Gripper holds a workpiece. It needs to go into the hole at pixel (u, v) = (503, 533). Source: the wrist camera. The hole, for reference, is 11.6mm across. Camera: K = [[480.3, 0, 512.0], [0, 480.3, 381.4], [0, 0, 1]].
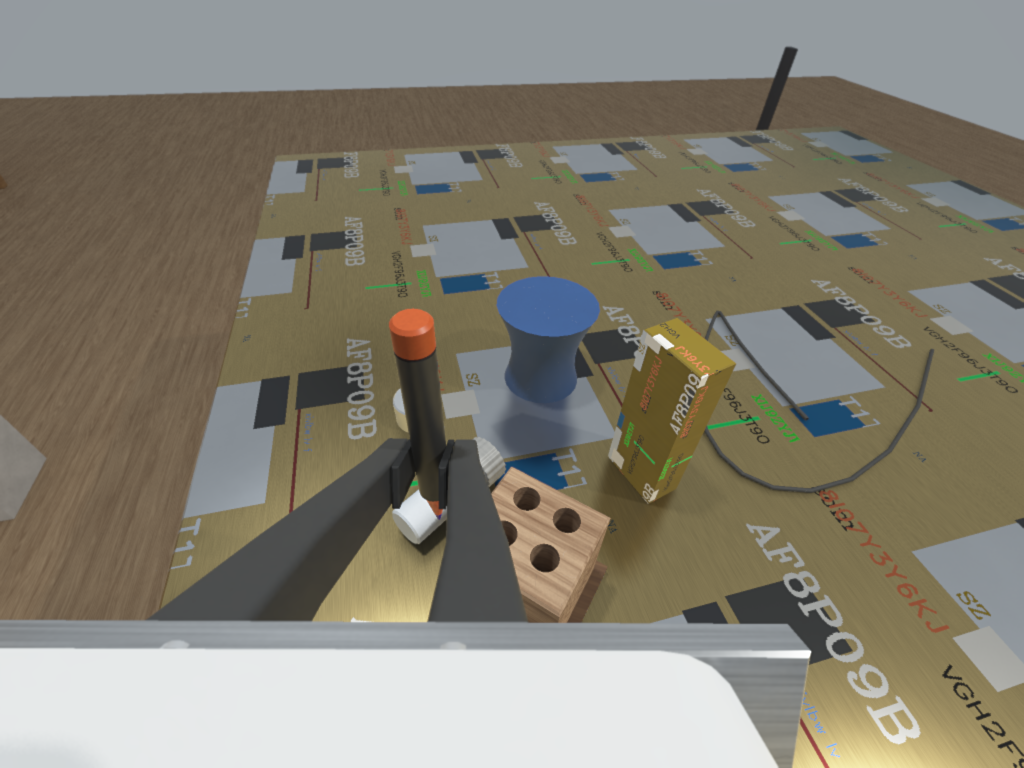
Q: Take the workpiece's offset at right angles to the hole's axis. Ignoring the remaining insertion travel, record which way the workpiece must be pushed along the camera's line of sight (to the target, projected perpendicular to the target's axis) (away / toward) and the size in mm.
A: Toward, 3.5 mm

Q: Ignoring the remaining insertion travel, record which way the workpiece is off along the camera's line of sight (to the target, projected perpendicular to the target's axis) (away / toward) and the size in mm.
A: Away, 3.5 mm

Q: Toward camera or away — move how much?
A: 3.5 mm toward the camera.

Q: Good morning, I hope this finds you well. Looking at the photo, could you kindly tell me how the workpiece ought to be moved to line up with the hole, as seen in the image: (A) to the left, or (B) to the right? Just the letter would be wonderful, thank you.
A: B

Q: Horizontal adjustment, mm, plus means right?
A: 24.5 mm

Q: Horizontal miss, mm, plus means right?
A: -24.5 mm
